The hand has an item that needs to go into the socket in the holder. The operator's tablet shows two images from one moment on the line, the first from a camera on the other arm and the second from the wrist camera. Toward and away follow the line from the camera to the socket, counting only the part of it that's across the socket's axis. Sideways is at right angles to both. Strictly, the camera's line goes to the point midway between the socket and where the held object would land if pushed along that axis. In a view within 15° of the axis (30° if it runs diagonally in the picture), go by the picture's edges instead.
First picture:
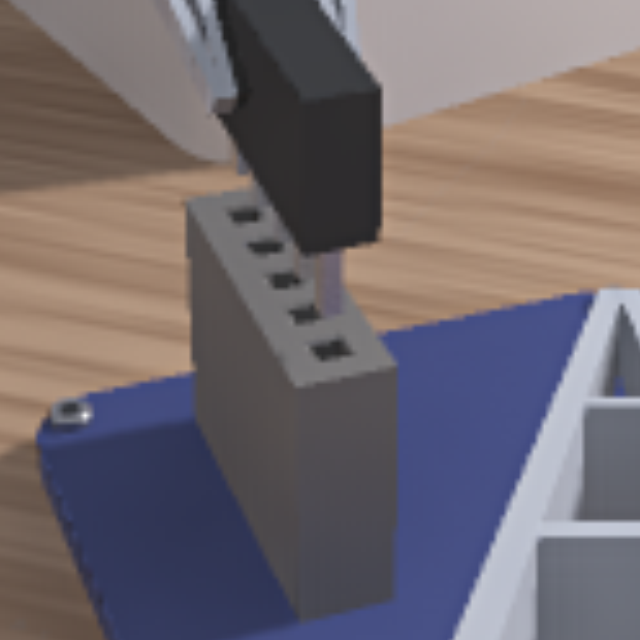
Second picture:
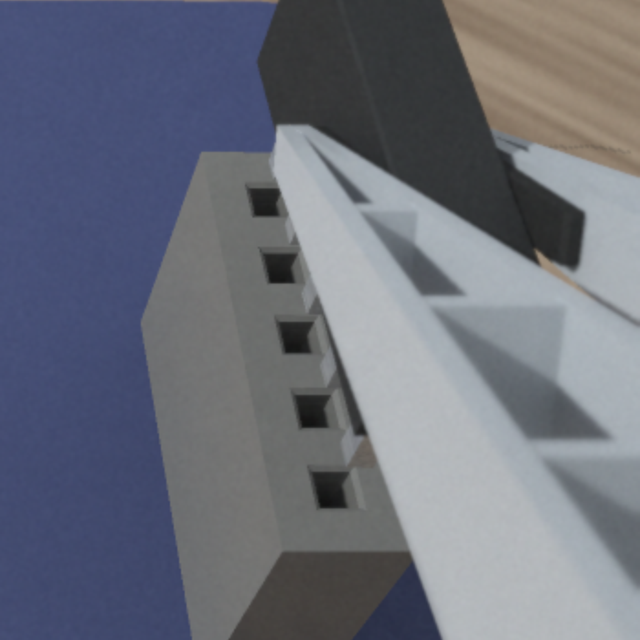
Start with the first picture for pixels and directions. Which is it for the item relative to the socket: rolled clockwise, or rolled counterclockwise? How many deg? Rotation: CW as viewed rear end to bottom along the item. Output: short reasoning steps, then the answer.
Across its bottom, its midline runs from (274, 238) to (293, 235)
Matched to the socket, that would run from (274, 238) to (293, 235)
So it's rolled about 0°
So: 0°
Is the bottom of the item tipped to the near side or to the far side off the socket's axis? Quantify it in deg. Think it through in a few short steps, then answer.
If it were straight, the item would be seen about 59° from end-on
It's seen about 56° from end-on
Its rear end leans 59 - 56 = 3° to the near side, so its bottom points to the far side
So: 3° to the far side
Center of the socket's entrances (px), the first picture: (284, 277)
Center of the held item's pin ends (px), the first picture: (284, 236)
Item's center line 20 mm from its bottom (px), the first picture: (281, 91)
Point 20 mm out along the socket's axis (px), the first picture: (281, 132)
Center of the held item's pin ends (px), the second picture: (317, 303)
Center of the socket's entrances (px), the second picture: (301, 334)
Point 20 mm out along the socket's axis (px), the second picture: (360, 218)
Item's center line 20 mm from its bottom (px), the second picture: (380, 172)
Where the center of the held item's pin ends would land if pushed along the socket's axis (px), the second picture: (301, 334)
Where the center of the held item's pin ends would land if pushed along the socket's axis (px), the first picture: (284, 277)
